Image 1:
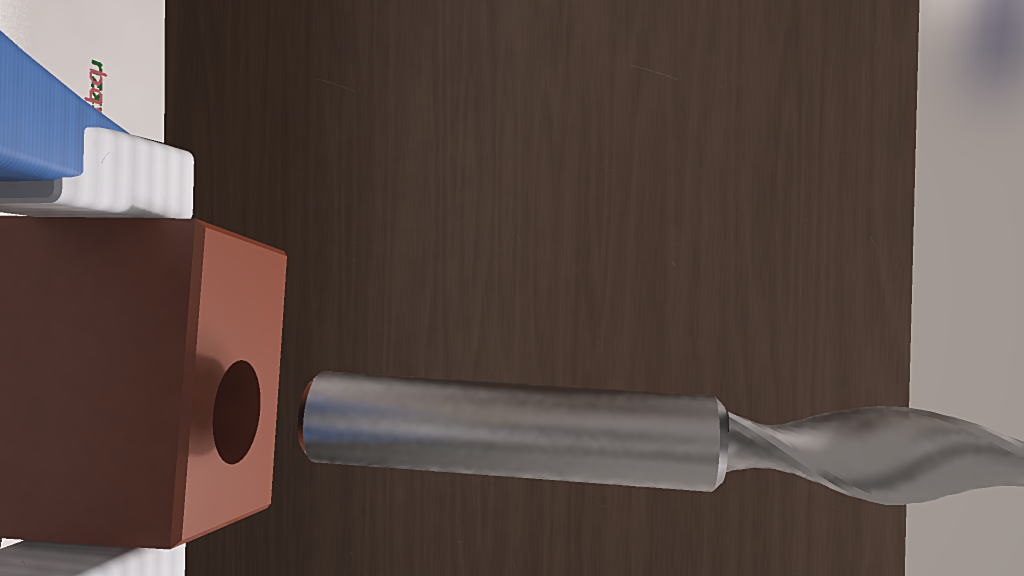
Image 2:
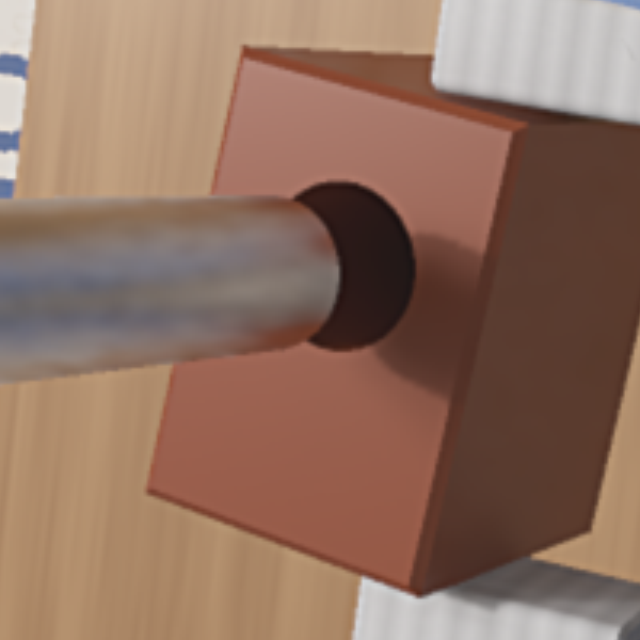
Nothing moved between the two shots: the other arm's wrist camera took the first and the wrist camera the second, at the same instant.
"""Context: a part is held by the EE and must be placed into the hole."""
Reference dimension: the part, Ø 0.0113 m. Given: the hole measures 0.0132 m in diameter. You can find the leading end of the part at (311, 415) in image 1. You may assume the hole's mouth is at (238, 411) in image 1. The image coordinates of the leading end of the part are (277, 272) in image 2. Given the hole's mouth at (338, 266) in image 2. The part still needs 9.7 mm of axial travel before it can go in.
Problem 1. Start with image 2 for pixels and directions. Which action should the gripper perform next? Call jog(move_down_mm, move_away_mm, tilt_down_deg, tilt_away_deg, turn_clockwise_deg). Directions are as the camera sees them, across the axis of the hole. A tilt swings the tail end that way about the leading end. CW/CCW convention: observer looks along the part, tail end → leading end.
jog(0.0, 0.1, 1, 0, 0)
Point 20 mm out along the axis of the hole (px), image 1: (391, 418)
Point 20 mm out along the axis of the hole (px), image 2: (204, 281)
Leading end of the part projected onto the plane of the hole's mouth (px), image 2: (339, 265)
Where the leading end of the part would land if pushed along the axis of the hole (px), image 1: (237, 412)
